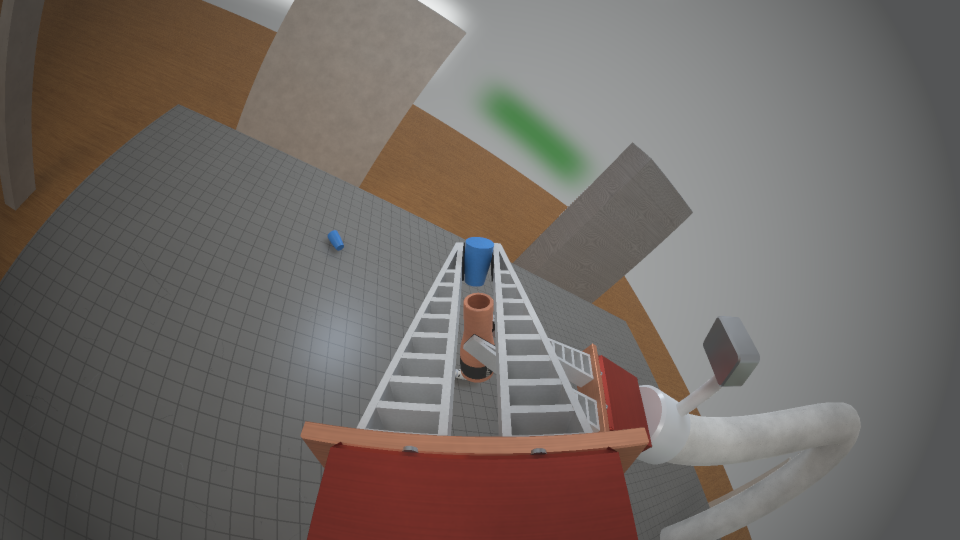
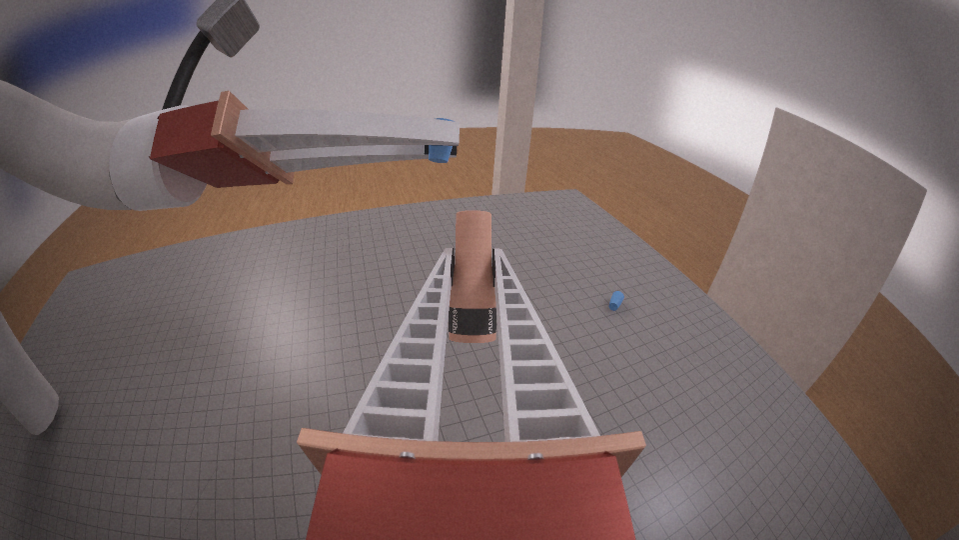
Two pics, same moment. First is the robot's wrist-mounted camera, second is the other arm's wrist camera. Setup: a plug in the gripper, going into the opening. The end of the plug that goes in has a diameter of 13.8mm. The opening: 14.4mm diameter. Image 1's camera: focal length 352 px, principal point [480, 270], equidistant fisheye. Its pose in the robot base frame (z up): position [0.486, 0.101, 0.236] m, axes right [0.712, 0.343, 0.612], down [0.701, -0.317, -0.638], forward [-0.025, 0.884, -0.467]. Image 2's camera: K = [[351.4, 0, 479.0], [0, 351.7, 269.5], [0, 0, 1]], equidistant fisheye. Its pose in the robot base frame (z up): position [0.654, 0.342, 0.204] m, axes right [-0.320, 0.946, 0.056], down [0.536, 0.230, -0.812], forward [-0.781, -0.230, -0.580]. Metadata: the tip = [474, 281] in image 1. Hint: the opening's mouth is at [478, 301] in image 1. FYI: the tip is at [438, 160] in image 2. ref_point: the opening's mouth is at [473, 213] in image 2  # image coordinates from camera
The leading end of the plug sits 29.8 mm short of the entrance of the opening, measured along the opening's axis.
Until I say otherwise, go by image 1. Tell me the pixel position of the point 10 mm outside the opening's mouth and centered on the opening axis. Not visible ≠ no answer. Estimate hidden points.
[478, 288]

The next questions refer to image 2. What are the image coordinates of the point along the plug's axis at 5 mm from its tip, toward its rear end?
[439, 152]

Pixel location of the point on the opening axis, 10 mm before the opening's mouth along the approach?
[474, 195]

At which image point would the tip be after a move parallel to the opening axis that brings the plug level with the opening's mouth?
[436, 213]

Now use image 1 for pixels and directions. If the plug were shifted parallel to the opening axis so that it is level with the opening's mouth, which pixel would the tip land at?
[474, 322]

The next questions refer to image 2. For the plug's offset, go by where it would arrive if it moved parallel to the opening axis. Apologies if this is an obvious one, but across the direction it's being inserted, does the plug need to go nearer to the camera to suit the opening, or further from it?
nearer

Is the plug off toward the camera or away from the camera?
away from the camera

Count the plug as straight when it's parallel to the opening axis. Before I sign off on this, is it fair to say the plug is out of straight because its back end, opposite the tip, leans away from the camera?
No

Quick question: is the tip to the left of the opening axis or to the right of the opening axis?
left

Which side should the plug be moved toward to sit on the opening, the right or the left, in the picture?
right

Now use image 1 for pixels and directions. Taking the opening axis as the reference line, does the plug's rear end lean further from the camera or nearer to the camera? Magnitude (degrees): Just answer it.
further, 6°
